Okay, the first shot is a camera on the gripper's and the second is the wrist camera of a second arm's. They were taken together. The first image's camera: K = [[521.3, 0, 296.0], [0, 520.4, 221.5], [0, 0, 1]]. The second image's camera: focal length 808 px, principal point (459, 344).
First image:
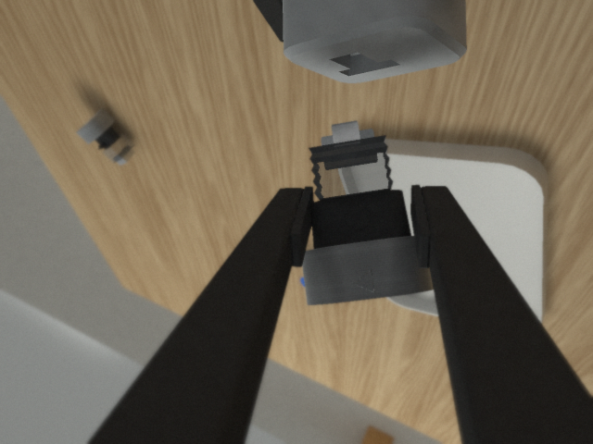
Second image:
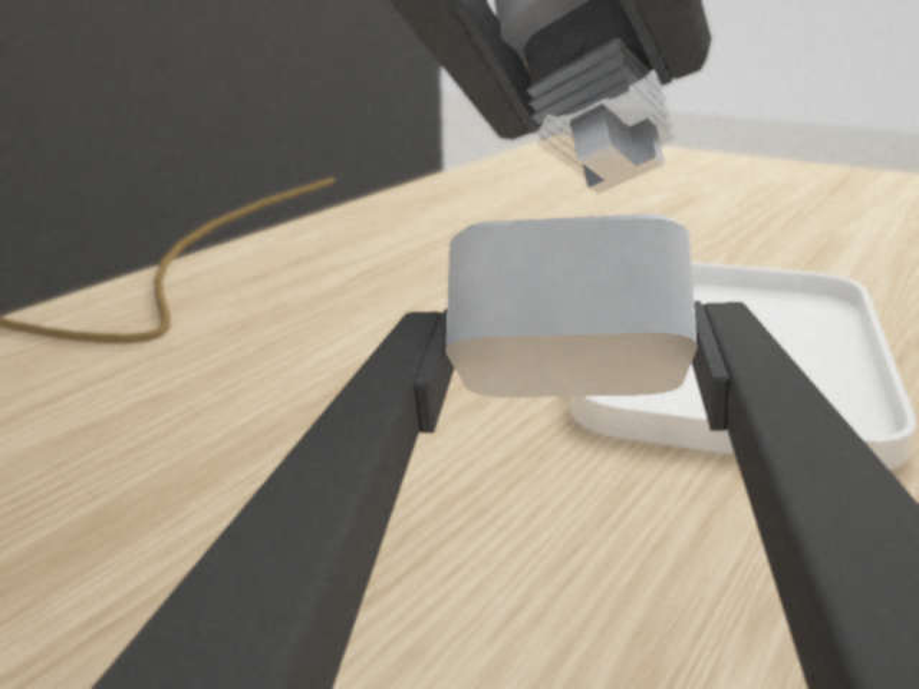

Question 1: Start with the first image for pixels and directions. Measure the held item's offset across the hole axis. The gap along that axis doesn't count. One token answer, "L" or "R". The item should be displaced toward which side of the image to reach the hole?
R
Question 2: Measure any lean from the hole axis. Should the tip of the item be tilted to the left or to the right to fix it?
The tip should be tilted to the right.
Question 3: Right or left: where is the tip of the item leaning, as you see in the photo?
left
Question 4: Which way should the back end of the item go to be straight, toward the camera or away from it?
Away from the camera, by 5°.
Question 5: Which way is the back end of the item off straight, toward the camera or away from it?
Toward the camera, by 5°.
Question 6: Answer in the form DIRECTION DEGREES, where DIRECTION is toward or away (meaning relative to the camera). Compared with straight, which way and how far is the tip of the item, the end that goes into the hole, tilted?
away 5
